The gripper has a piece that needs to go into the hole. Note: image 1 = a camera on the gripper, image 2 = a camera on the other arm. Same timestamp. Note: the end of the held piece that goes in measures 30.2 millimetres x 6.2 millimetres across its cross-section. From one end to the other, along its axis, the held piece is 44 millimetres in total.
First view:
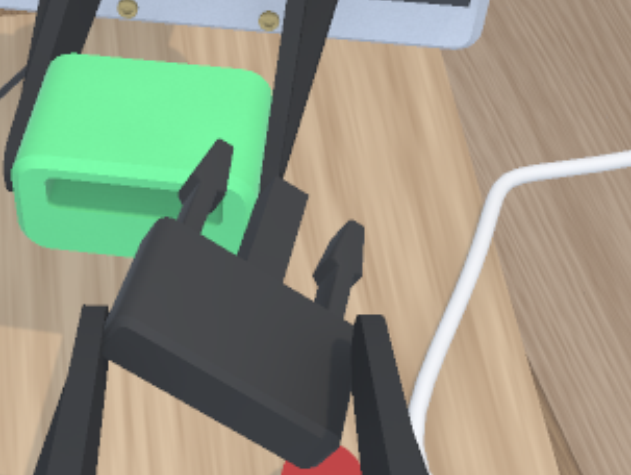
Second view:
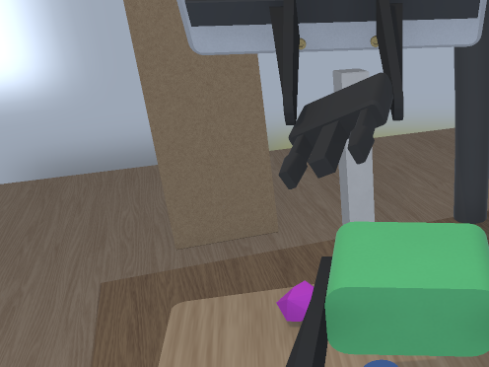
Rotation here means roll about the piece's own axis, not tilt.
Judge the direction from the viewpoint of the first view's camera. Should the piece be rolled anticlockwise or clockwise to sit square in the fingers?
Anticlockwise
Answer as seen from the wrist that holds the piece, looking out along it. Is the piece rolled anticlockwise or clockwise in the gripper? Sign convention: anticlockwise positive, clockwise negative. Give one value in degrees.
-27
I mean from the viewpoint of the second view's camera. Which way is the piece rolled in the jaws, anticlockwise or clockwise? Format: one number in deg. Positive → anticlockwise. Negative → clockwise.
27
